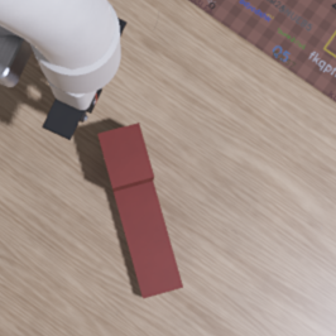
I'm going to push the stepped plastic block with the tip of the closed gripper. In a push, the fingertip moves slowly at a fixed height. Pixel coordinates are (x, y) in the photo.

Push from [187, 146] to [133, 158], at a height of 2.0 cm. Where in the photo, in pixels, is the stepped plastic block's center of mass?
[134, 191]

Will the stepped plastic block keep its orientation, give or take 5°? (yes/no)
no
